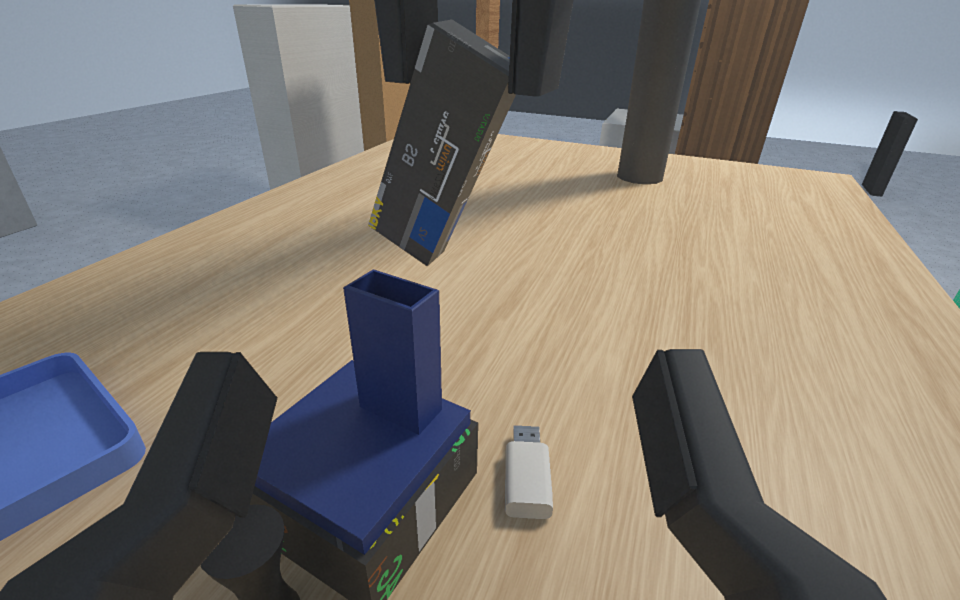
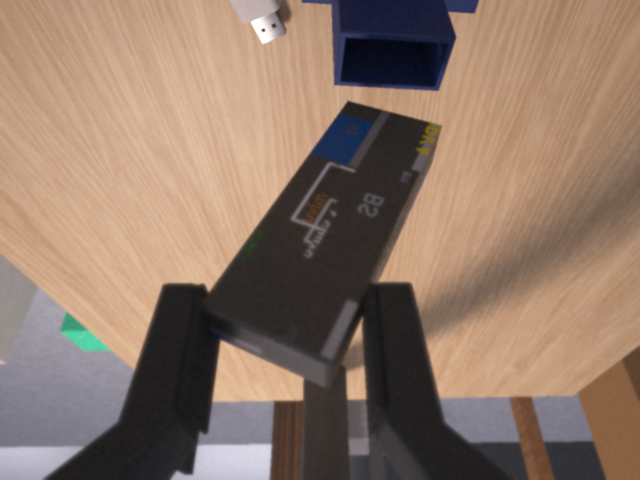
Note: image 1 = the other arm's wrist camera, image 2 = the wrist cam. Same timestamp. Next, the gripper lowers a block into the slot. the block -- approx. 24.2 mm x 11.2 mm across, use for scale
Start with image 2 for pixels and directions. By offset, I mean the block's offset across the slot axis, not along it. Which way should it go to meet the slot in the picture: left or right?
Right
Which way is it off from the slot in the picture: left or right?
Left
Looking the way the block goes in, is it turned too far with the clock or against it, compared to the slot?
Against it
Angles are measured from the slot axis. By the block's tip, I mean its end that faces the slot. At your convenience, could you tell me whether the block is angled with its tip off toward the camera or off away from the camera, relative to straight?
Away
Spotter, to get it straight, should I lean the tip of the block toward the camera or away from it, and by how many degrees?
Toward the camera, 10°
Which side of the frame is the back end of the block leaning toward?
Left
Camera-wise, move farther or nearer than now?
Nearer
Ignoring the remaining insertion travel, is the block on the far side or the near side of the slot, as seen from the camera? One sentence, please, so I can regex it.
It is on the far side.
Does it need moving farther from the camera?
No.
